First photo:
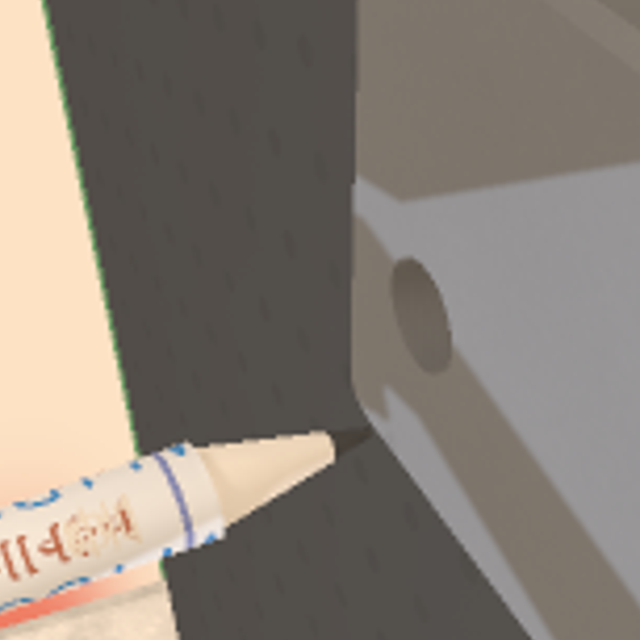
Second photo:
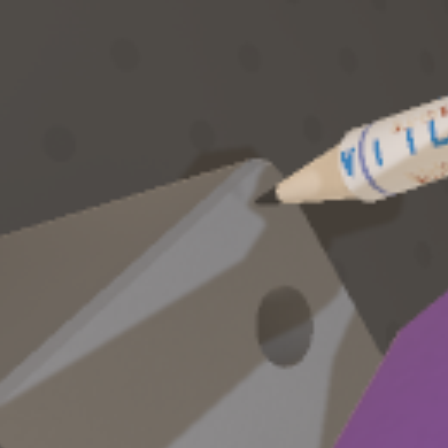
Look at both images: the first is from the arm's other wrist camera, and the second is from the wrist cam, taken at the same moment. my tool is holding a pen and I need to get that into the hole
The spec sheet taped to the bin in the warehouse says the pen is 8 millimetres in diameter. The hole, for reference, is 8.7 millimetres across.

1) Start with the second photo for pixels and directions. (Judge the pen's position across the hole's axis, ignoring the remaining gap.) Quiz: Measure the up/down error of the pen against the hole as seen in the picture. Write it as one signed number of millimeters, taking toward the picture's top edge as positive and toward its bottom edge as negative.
+13.6 mm

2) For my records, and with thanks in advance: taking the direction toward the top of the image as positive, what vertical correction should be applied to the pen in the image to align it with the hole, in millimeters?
-13.6 mm

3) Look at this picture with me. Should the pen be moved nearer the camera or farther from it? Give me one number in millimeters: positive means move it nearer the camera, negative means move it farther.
-2.4 mm

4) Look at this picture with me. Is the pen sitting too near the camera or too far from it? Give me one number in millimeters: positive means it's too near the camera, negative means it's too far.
+2.4 mm

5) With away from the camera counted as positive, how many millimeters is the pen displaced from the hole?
-2.4 mm

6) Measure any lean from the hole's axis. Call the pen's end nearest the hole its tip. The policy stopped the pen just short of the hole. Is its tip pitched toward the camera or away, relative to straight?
Its tip is pitched away from the camera.

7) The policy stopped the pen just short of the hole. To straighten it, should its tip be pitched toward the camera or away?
Its tip should be pitched toward the camera.

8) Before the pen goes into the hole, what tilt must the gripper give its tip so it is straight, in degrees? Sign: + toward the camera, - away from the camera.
+2°

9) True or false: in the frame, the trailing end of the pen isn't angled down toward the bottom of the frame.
True
